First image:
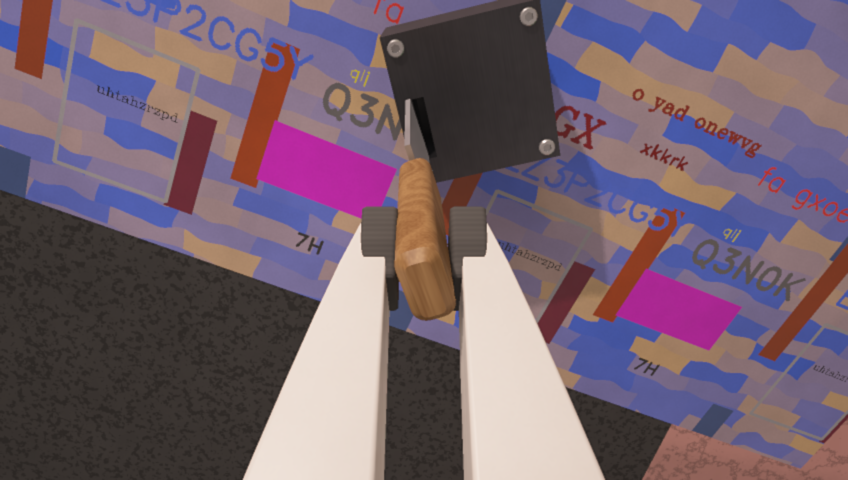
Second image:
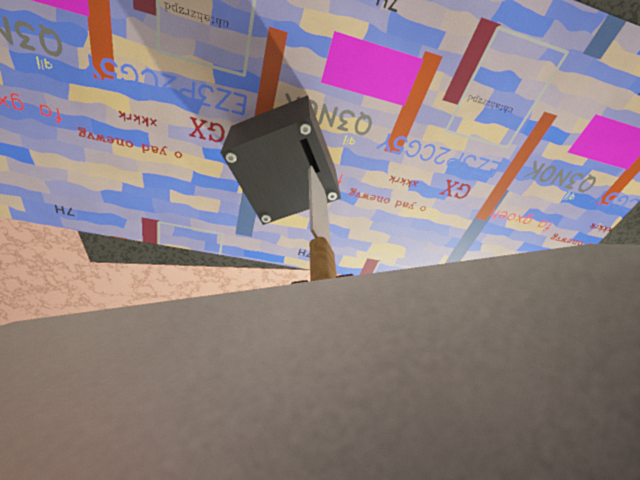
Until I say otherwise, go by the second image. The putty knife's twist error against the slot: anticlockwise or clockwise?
The twist error is anticlockwise.
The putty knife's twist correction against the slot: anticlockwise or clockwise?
The twist correction is clockwise.
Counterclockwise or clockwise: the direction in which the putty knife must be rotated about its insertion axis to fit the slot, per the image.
clockwise
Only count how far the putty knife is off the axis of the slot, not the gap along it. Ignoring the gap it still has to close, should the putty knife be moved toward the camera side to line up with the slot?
Yes
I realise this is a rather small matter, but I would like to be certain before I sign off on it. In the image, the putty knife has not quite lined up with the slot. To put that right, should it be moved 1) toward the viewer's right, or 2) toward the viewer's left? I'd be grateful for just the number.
2
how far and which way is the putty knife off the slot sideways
4 mm right
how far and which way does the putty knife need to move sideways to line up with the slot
4 mm left
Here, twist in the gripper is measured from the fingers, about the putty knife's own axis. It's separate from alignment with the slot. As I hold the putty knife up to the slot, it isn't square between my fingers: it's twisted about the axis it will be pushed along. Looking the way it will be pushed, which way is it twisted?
Counterclockwise
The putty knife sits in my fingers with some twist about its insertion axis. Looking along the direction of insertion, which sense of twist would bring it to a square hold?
Clockwise
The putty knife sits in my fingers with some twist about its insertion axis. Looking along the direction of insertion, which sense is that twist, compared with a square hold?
Counterclockwise
